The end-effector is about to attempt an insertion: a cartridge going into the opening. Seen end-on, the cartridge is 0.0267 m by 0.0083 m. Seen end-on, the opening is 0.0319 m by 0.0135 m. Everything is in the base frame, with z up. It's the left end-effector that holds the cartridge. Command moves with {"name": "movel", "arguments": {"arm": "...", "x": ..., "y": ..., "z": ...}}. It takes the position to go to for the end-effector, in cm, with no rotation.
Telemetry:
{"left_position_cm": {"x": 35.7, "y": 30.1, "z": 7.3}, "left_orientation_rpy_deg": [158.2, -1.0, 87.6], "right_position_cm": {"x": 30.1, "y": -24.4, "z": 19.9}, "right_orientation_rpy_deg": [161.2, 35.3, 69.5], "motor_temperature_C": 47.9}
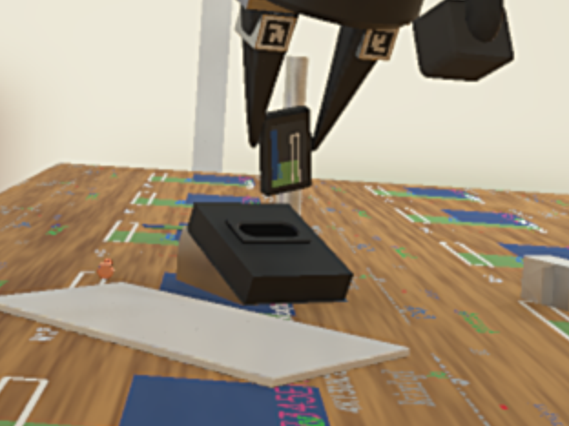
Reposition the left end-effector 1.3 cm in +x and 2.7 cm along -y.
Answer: {"name": "movel", "arguments": {"arm": "left", "x": 37.0, "y": 27.4, "z": 7.3}}
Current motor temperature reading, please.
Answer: 47.9 C
